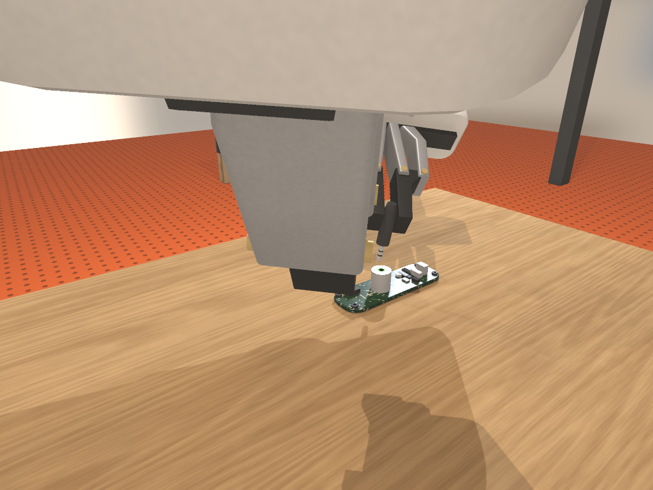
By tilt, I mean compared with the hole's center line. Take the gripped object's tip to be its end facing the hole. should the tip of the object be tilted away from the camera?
no
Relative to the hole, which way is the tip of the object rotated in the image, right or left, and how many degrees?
Left, 9 degrees
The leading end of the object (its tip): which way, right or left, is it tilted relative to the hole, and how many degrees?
Left, 9°
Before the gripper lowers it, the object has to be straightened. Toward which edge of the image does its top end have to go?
Left
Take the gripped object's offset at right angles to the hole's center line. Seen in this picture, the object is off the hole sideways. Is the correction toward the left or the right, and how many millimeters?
Toward the right, 2 mm
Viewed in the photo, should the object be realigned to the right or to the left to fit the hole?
Right
